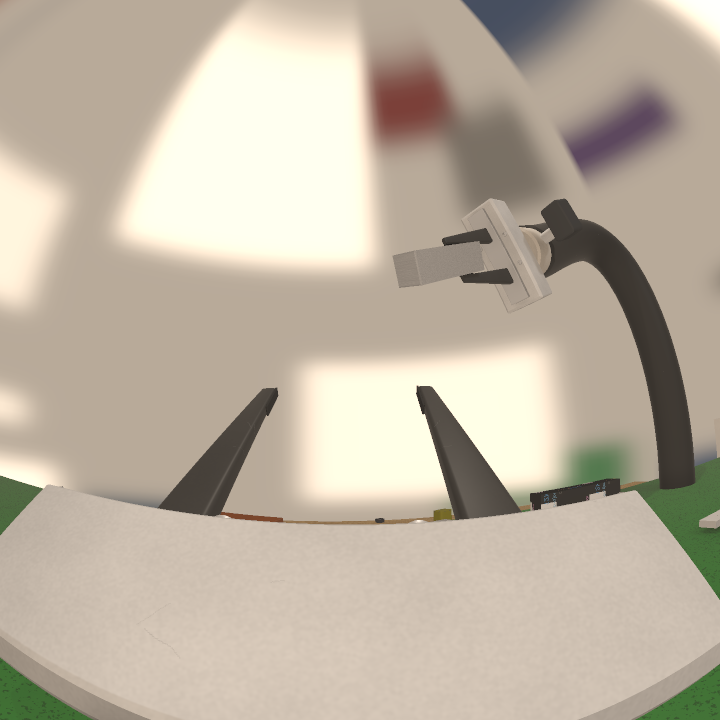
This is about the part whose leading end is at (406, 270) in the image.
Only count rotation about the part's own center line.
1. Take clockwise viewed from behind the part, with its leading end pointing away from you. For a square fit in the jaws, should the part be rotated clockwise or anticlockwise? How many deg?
clockwise, 21 degrees
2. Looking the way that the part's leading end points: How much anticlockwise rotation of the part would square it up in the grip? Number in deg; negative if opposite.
-21
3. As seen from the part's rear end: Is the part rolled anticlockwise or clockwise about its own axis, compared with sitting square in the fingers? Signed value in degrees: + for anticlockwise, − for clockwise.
21
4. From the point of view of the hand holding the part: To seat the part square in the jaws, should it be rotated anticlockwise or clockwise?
clockwise
